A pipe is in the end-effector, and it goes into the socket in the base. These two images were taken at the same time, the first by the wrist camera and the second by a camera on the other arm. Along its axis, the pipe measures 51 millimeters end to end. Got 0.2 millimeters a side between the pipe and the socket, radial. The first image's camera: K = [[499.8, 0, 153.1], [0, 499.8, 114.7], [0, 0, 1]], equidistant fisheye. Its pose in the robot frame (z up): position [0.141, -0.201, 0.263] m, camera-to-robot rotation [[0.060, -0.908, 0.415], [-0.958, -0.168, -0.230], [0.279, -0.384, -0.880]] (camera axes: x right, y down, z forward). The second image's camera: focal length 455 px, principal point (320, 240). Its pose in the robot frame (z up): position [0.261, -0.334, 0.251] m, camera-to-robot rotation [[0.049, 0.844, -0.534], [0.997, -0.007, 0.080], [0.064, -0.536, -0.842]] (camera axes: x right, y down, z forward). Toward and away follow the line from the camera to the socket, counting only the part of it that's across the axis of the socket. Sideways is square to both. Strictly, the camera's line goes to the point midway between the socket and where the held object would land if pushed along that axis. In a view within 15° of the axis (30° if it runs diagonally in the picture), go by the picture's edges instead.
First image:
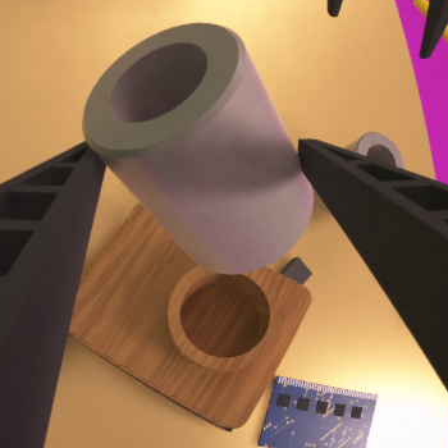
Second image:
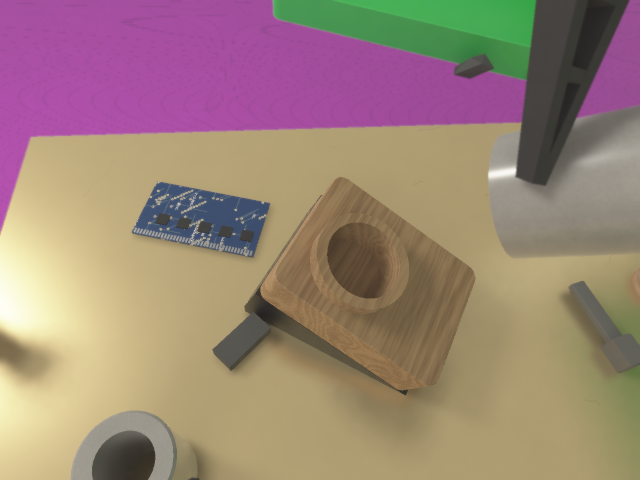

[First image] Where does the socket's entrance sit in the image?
(225, 313)
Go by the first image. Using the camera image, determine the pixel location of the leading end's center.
(244, 210)
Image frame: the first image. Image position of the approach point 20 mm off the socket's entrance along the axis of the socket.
(232, 303)
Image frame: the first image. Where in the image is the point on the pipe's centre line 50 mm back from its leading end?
(159, 84)
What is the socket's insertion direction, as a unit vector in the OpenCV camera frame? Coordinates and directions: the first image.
[0.00, 0.56, 0.83]
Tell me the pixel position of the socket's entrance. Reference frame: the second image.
(364, 259)
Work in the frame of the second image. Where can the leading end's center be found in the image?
(511, 196)
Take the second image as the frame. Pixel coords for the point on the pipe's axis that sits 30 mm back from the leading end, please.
(624, 182)
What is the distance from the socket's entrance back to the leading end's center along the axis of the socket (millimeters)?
92.2 mm
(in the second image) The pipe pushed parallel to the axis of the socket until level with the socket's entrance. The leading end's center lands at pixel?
(378, 281)
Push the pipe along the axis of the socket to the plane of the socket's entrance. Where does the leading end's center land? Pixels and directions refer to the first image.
(210, 290)
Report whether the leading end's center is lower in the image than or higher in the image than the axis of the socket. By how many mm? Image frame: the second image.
Lower, 12.5 mm
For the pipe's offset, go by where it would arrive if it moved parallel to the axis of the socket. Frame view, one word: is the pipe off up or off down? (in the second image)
down
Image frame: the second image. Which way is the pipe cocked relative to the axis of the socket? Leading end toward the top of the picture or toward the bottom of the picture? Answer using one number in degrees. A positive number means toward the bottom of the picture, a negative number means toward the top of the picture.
-27
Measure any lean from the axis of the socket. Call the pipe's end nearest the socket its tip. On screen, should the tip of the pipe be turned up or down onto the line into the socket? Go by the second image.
down
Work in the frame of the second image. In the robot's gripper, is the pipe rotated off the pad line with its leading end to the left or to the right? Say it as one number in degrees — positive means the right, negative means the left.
-29
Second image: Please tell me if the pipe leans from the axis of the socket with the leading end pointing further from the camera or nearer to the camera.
Nearer
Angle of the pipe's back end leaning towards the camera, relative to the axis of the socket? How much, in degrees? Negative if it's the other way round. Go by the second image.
-18
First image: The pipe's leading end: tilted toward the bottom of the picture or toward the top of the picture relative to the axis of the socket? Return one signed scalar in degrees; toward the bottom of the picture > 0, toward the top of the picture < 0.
13
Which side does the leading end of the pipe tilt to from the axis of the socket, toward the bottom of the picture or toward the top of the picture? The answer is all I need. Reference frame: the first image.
Down
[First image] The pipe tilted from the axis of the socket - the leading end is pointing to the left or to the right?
Right
